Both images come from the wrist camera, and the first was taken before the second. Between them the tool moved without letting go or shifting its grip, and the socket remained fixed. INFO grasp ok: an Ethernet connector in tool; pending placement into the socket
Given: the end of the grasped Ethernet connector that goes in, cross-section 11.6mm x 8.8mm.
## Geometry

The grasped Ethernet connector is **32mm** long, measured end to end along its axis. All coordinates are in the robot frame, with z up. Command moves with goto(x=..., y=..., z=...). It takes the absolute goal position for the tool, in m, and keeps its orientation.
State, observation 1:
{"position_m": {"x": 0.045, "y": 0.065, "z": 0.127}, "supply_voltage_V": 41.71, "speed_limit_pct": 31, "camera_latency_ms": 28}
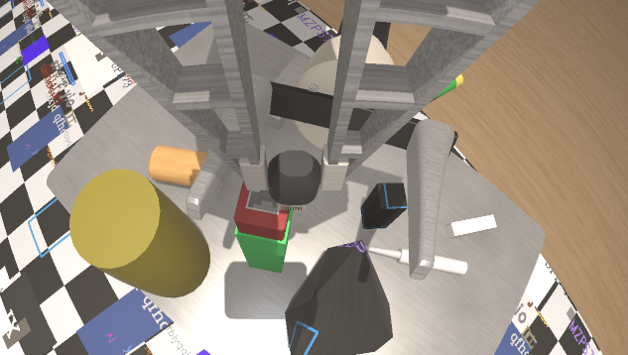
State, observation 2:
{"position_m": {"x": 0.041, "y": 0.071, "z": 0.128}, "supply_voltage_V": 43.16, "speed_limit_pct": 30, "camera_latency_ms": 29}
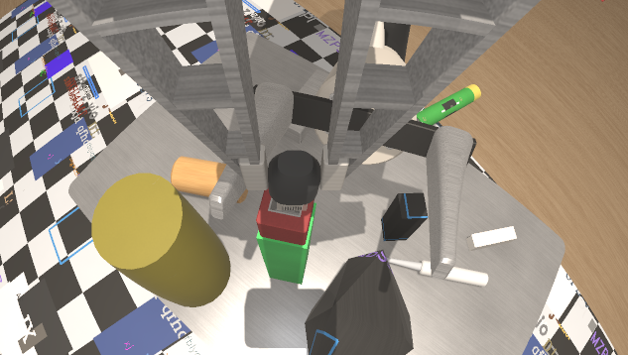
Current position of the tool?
{"x": 0.041, "y": 0.071, "z": 0.128}
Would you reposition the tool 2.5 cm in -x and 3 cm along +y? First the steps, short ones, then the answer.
Now at {"x": 0.041, "y": 0.071, "z": 0.128}
Move by {"x": -0.025, "y": 0.030, "z": 0.000}
x: 0.041 - 0.025 = 0.016
y: 0.071 + 0.030 = 0.101
z: 0.128 + 0.000 = 0.128
Final answer: goto(x=0.016, y=0.101, z=0.128)
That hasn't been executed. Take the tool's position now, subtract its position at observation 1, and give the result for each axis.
{"x": -0.004, "y": 0.006, "z": 0.001}
